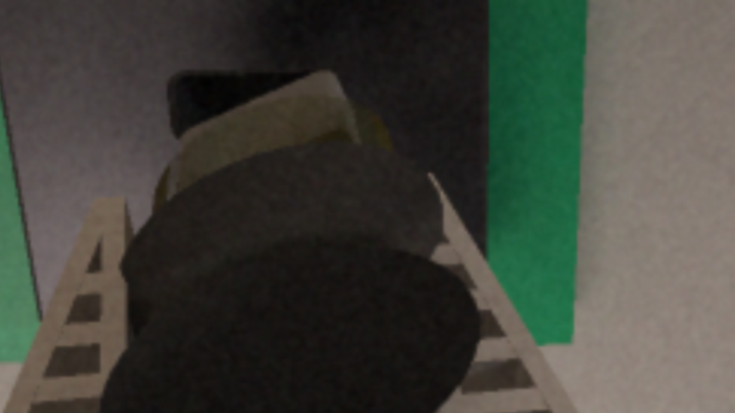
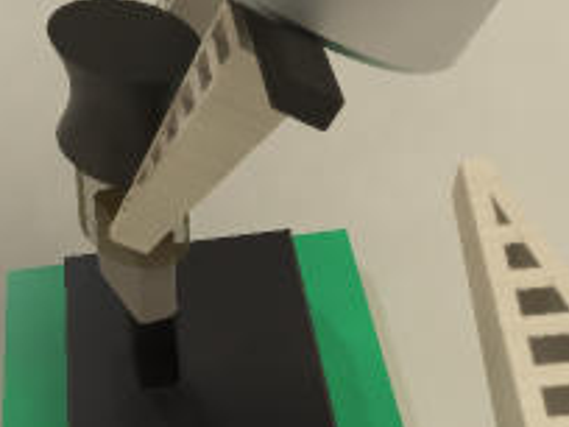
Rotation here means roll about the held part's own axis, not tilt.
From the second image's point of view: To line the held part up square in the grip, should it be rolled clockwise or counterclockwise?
clockwise

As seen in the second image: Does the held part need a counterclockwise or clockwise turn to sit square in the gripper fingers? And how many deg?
clockwise, 22 deg

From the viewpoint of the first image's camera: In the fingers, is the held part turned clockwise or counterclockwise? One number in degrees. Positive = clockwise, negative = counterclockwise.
-22
